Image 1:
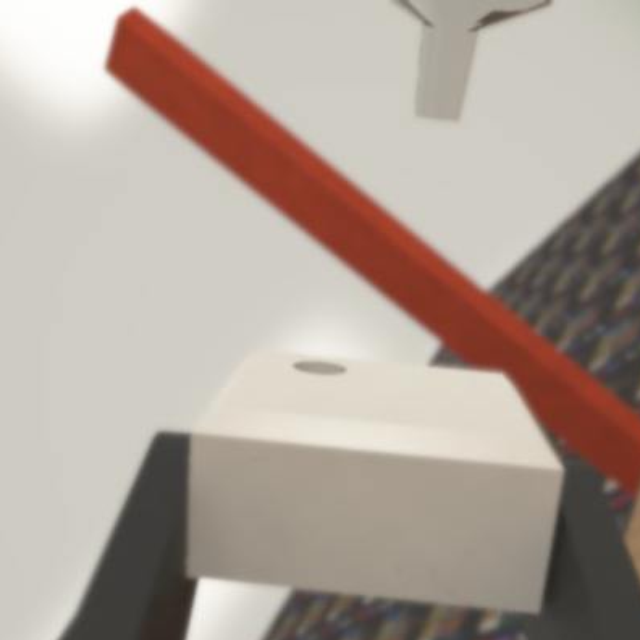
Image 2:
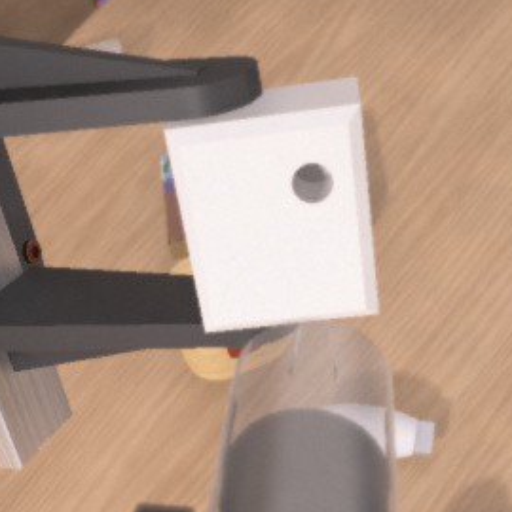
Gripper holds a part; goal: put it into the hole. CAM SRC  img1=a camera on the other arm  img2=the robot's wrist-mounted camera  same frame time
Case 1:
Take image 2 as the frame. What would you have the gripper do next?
Swing the part's tail end 2° right and 2° toward the camera, pivoting on its leading end. Move the part 10 mm toward the camera. Then guide it straight in.
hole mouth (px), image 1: [320, 367]
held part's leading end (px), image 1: [436, 119]
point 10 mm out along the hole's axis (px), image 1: [327, 277]
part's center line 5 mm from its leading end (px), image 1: [444, 66]
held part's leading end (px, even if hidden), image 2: [315, 334]
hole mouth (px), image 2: [312, 183]
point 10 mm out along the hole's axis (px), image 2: [312, 210]
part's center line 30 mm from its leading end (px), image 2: [304, 490]
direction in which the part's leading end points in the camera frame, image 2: [0.08, -0.60, 0.79]
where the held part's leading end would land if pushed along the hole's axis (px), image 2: [315, 246]
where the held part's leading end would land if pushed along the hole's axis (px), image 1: [406, 377]
